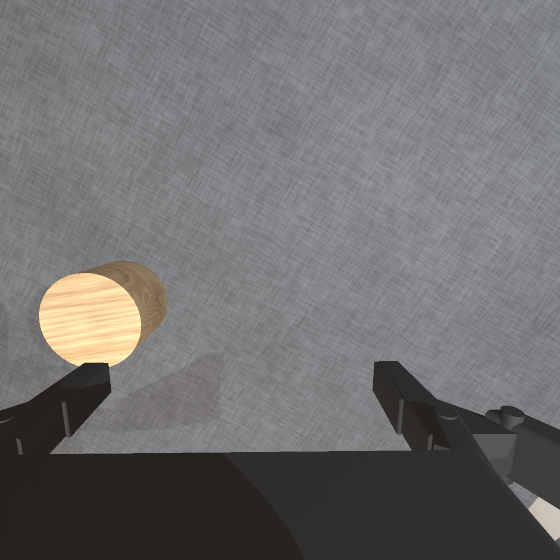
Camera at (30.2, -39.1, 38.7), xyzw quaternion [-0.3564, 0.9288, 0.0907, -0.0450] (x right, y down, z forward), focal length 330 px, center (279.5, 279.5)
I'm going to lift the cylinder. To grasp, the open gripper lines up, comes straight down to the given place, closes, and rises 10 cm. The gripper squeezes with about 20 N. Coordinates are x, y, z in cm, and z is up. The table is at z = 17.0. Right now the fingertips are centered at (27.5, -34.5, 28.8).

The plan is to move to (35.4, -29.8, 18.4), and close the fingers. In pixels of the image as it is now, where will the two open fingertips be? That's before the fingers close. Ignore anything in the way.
(42, 268) and (181, 268)

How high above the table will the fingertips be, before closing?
1.4 cm

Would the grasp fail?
Yes.

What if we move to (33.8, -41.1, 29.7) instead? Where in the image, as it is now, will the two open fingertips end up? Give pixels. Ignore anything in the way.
(43, 46) and (395, 51)

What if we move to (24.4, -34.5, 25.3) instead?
(206, 380) and (398, 379)

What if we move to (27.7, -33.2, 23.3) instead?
(145, 337) and (318, 337)

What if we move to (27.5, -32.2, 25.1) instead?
(119, 372) and (311, 371)

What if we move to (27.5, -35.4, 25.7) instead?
(159, 326) and (365, 325)

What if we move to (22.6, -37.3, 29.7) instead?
(282, 425) and (556, 422)
